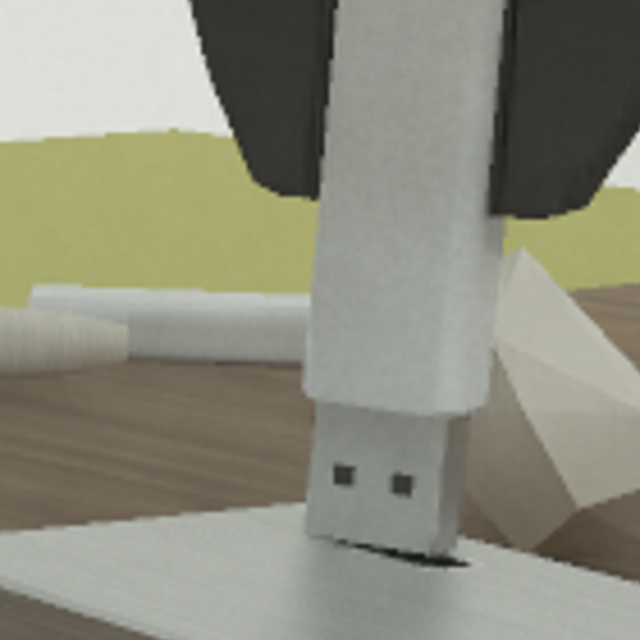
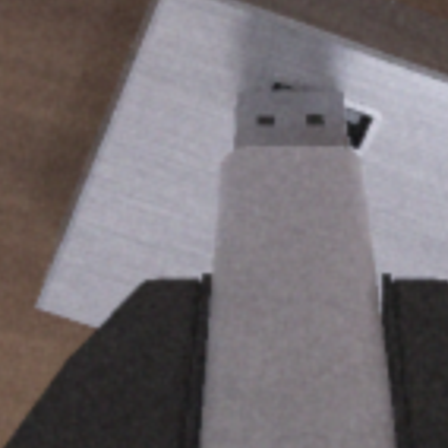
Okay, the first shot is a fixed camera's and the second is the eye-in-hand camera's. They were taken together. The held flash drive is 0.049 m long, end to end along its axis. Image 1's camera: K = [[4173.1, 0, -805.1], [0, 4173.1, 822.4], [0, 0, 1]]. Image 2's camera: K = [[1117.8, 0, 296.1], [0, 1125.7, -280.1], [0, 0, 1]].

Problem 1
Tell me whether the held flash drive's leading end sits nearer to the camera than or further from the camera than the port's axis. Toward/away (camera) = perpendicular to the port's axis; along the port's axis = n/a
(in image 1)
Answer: Further

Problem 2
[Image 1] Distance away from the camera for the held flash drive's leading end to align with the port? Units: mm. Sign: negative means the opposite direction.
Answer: -3

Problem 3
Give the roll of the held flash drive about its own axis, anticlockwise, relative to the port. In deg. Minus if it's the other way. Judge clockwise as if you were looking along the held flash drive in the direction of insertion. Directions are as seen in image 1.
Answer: 22

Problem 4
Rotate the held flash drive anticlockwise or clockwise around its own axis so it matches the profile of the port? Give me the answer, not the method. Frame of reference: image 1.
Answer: Clockwise

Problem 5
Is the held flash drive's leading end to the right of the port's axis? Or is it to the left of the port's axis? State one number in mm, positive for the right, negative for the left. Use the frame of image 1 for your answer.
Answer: -2

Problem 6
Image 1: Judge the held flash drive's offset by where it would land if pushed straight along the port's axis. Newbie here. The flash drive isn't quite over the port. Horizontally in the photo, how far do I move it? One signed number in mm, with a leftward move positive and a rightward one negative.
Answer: -2 mm

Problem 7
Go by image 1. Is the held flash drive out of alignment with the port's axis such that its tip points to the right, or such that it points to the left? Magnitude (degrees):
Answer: 1° left

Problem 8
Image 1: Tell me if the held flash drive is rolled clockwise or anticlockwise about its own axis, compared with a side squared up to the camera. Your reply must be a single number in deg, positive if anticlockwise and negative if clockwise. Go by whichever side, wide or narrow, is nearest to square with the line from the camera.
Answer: -26
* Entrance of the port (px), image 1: (405, 553)
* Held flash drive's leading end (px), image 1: (379, 542)
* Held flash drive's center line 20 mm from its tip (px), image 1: (402, 307)
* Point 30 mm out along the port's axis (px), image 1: (436, 193)
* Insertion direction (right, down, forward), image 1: [-0.01, 0.96, 0.27]
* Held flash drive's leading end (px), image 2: (289, 107)
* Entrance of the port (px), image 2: (317, 115)
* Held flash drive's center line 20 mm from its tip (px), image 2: (292, 232)
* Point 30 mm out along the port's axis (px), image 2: (323, 322)
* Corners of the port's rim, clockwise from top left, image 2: (274, 81), (375, 116), (359, 150), (259, 115)
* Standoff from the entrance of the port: 0 mm
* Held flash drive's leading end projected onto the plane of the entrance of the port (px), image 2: (289, 105)
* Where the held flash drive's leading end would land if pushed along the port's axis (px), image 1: (378, 546)

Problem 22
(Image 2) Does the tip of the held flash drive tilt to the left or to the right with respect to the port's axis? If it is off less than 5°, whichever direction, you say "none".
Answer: none
